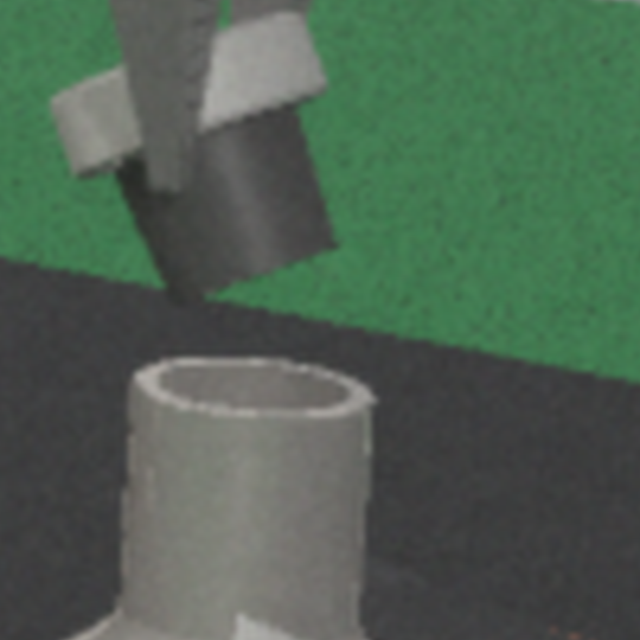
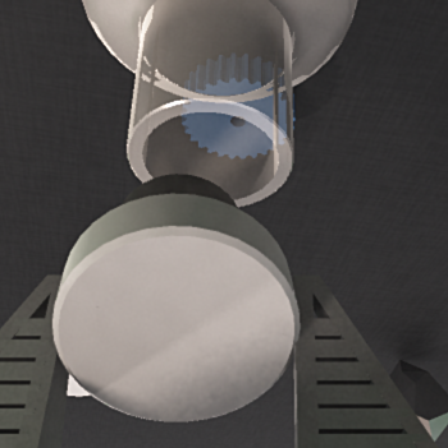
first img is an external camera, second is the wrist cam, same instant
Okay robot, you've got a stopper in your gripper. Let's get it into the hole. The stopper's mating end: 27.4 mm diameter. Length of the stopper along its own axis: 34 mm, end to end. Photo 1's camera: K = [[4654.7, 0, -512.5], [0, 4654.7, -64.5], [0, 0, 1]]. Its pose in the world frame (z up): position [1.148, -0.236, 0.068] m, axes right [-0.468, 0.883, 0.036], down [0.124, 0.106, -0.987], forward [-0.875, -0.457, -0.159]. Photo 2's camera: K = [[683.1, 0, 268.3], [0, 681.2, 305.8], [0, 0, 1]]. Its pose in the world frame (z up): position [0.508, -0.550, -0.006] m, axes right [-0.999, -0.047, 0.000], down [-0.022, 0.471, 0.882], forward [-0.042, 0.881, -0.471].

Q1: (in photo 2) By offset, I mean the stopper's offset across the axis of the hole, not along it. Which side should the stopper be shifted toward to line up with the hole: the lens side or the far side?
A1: the lens side
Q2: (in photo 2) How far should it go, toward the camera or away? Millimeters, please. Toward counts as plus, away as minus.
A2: +2 mm
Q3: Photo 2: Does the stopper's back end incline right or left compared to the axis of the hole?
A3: right
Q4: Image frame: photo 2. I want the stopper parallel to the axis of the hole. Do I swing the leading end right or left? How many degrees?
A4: right, 2°
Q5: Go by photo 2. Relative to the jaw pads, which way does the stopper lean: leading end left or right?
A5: left
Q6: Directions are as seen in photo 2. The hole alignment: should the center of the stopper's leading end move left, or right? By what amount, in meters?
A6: right, 0.005 m
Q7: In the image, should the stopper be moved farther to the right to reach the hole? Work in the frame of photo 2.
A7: Yes
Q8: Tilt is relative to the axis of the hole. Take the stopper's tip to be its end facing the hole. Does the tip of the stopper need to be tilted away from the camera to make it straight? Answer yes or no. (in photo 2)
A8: no
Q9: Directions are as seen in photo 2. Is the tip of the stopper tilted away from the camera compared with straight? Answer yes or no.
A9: yes
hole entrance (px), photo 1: [252, 386]
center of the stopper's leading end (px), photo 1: [255, 276]
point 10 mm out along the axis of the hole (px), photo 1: [257, 319]
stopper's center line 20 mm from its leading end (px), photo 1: [206, 145]
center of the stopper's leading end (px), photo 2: [180, 232]
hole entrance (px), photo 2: [210, 160]
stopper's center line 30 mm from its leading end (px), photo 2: [179, 323]
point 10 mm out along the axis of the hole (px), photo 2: [208, 199]
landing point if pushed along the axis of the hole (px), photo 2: [185, 163]
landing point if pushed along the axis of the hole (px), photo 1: [247, 395]
